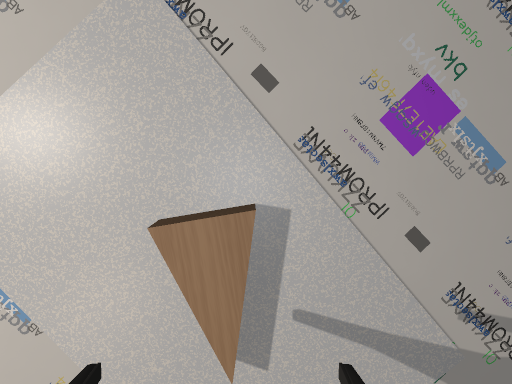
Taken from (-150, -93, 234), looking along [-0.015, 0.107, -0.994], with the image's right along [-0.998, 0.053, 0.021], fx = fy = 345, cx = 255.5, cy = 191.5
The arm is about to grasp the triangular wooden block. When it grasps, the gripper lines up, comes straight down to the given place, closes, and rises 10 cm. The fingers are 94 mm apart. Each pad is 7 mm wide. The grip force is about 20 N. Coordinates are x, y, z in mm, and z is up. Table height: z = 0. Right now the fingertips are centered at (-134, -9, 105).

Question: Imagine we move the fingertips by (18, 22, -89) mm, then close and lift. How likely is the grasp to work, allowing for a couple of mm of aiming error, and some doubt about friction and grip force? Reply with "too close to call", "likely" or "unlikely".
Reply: likely

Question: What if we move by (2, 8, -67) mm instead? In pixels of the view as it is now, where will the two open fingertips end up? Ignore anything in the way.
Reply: (147, 312) and (305, 313)
